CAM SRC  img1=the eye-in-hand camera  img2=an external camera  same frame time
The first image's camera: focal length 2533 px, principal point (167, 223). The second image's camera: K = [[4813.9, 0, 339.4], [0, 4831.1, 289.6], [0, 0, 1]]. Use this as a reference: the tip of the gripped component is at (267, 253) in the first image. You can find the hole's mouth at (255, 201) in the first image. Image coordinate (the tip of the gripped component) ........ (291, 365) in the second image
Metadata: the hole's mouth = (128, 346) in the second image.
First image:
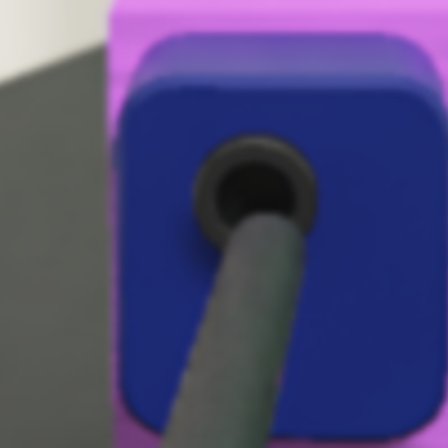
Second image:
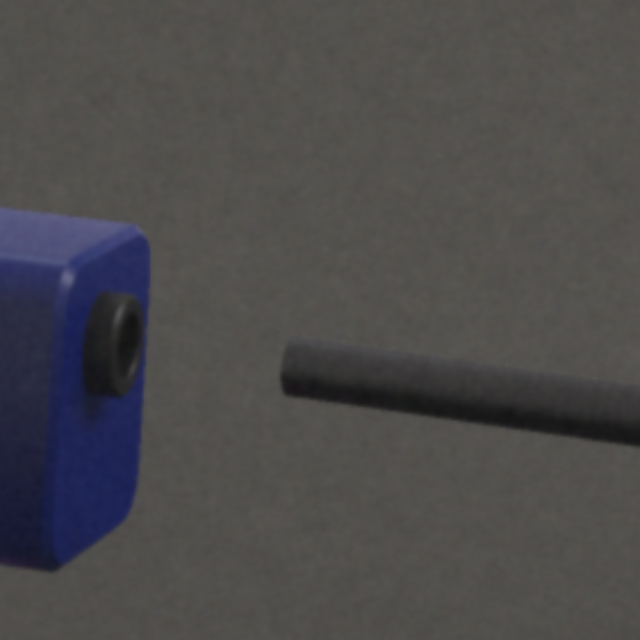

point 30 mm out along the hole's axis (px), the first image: (248, 281)
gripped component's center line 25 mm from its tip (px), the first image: (246, 330)
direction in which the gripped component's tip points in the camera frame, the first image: [0.11, -0.24, 0.97]
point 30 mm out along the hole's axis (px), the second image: (369, 378)
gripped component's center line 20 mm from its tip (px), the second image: (451, 388)
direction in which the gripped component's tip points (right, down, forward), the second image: [-0.94, -0.13, 0.31]
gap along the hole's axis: 19.9 mm
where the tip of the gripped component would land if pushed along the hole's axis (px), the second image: (132, 344)
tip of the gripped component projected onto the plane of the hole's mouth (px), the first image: (269, 202)
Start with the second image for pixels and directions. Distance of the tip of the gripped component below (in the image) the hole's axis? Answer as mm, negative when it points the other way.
-0.3
